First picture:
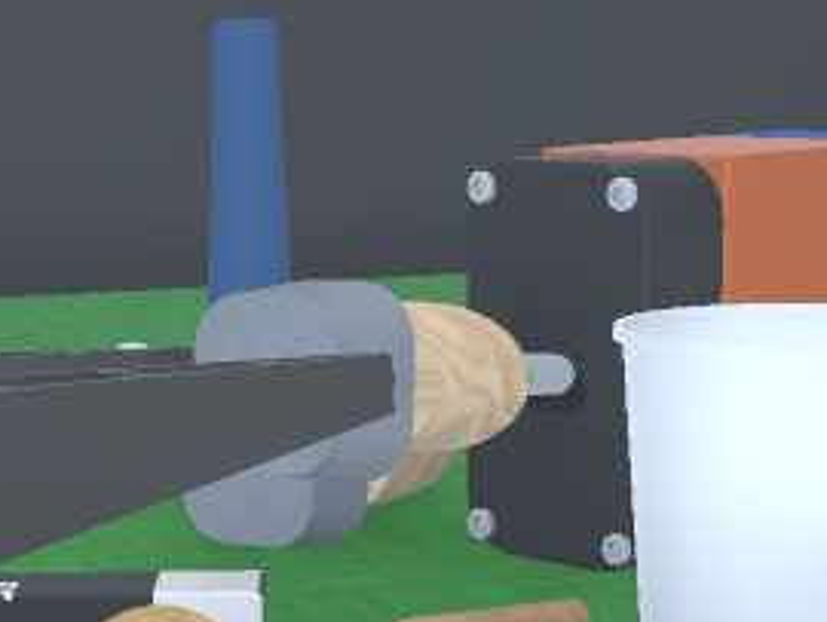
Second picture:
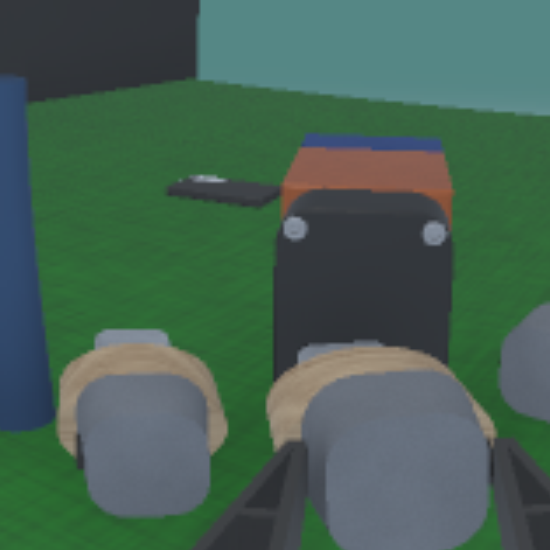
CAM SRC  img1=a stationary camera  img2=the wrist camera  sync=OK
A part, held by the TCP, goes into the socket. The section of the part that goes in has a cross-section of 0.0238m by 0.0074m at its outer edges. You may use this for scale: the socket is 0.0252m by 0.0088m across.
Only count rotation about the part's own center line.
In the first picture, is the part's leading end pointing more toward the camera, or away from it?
Away
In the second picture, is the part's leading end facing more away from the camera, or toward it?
Away
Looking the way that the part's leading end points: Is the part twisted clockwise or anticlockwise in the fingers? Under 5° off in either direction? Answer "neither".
neither
